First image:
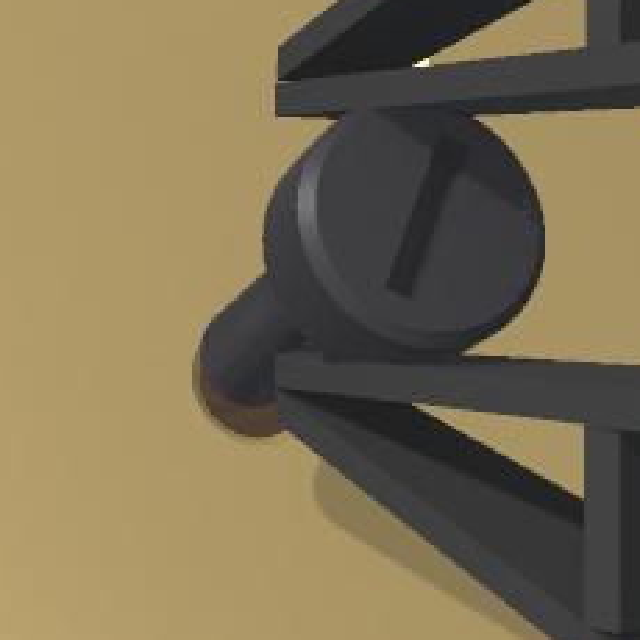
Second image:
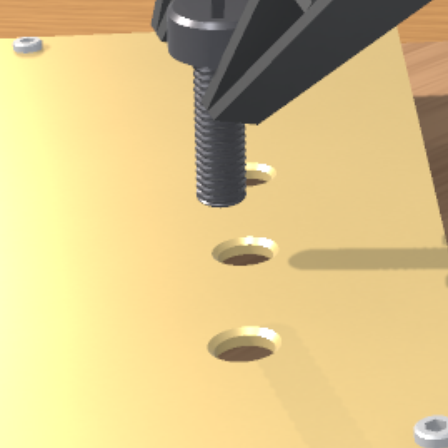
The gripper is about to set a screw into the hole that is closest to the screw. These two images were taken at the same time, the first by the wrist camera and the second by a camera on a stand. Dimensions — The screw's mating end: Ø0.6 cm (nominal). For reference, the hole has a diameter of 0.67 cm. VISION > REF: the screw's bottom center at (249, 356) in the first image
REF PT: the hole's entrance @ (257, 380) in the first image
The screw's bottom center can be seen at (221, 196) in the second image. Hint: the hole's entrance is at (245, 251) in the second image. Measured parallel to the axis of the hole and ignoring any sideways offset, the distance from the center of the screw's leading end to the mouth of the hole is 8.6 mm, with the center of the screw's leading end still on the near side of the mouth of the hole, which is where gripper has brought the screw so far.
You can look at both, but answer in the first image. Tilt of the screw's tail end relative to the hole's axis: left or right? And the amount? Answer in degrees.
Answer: right, 1 deg
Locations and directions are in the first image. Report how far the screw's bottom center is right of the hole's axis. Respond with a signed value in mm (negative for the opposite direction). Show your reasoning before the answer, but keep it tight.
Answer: Bottom at (249, 356), hole at (257, 380)
Gap along the axis ≈ 8.6 mm
Pushed straight in, it lands at (205, 405)
Its miss has a component of 52.4 px left
Scale that way ≈ 16.29 px/mm
Offset = 52.4 / 16.29 = 3.2 mm
=> -3.2
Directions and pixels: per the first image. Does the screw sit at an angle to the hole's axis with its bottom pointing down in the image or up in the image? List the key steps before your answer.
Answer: Bottom at (249, 356)
20 mm back along its center line: (388, 248)
If it were straight, that would be at (382, 210)
The difference has a component of 36.3 px down in the image
At about 20.41 px/mm, that's 36.3 / 20.41 = 1.8 mm
Its tail end leans asin(1.8 / 20) = 5° that way, so its bottom points up in the image
=> up
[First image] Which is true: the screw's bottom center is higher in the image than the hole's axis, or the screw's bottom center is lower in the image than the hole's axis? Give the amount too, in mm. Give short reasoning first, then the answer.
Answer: Bottom at (249, 356), hole at (257, 380)
Gap along the axis ≈ 8.6 mm
Pushed straight in, it lands at (205, 405)
Its miss has a component of 28.5 px down in the image
Scale that way ≈ 16.11 px/mm
Offset = 28.5 / 16.11 = 1.8 mm
=> lower, 1.8 mm
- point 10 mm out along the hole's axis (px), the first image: (312, 322)
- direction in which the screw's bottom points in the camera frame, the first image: [-0.22, 0.31, 0.93]
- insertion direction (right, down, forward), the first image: [-0.21, 0.39, 0.90]
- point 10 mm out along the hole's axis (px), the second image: (240, 175)
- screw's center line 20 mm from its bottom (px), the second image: (218, 42)
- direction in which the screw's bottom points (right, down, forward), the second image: [-0.06, 0.91, 0.41]
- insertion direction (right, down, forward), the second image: [-0.01, 0.94, 0.34]
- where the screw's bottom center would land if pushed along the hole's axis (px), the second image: (225, 262)
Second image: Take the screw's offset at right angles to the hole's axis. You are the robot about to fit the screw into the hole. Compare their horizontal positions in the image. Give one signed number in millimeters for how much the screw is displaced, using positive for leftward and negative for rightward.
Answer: +2.4 mm
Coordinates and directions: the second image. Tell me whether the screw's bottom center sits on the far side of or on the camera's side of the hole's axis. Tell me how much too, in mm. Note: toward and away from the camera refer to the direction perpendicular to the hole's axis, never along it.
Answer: camera's side, 2.7 mm
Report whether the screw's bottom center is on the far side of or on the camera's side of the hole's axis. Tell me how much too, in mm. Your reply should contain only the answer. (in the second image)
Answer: camera's side, 2.7 mm
